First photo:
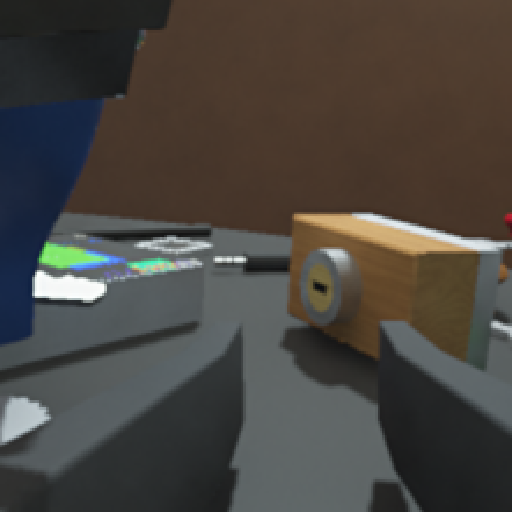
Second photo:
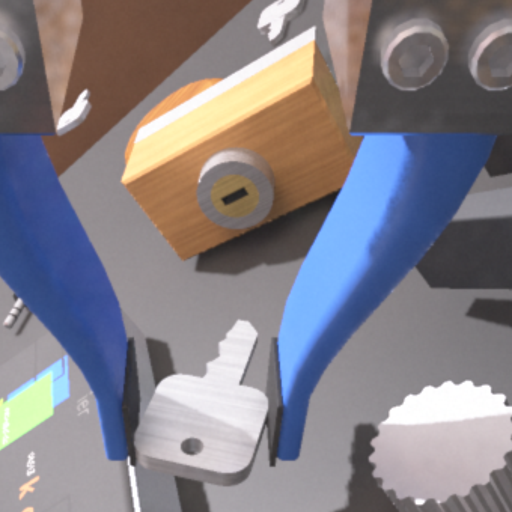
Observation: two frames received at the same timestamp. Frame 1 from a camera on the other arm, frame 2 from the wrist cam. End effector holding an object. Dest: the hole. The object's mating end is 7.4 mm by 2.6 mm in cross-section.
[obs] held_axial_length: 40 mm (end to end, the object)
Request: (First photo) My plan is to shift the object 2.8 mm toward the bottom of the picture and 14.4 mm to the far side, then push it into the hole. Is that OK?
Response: No. Tilt the object's back end 9° toward the bottom of the picture and 4° to the near side, pivoting on its tip. Twist it 32° counterclockwise, as seen from its back end. Then make that move, and guide it straight in.
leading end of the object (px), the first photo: (102, 292)
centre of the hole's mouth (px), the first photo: (319, 287)
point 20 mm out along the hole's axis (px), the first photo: (256, 291)
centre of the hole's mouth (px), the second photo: (234, 196)
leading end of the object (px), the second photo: (243, 325)
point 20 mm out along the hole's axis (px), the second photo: (227, 240)
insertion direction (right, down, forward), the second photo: [0.12, -0.76, 0.64]
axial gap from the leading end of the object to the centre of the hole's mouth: 65.6 mm
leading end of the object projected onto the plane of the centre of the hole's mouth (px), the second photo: (265, 156)
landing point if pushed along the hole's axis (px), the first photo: (348, 275)
